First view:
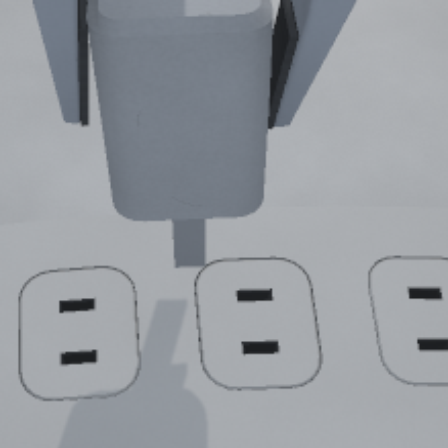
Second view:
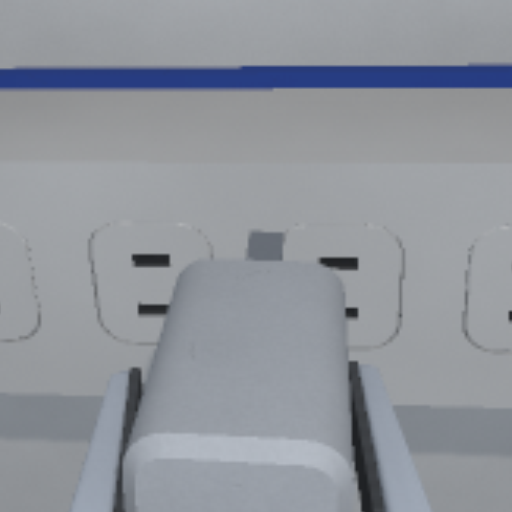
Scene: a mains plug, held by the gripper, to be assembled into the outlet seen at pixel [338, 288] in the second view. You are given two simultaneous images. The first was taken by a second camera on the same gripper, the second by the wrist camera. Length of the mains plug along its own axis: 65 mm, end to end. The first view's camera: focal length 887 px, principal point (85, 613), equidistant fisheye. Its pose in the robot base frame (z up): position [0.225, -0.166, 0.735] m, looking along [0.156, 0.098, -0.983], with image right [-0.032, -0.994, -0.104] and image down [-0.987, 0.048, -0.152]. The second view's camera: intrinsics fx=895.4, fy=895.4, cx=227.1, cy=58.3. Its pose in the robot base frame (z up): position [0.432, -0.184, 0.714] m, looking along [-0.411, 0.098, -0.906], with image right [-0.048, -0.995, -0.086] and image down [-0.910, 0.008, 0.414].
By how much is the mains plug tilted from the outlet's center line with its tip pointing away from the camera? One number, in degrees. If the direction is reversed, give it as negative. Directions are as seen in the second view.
8
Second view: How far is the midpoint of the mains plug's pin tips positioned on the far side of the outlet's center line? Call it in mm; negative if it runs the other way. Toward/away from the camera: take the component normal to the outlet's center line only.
-13.6
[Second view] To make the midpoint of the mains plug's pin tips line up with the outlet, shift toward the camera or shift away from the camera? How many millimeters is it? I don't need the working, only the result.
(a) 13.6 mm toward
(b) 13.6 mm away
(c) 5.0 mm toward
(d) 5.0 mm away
b
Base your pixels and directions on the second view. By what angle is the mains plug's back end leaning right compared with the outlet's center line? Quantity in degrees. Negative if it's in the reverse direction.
-1
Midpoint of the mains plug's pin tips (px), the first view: (188, 242)
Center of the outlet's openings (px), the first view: (257, 321)
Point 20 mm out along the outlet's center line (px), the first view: (265, 273)
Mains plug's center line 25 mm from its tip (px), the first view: (185, 156)
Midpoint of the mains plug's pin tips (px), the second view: (267, 265)
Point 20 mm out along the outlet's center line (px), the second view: (341, 359)
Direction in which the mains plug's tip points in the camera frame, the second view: [0.10, -0.28, 0.96]
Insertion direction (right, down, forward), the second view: [0.09, -0.41, 0.91]
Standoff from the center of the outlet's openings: 10.8 mm
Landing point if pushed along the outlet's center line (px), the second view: (269, 231)
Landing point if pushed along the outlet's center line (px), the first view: (188, 268)
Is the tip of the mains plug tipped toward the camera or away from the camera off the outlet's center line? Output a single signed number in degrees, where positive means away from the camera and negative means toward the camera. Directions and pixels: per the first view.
-8
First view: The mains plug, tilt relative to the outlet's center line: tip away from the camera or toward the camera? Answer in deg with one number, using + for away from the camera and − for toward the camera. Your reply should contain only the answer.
-8
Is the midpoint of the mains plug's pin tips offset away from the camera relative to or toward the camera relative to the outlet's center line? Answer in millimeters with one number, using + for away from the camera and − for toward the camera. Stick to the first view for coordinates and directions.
11.6
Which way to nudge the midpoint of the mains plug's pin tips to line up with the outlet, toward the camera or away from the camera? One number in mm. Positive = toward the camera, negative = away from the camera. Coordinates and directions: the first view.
11.6
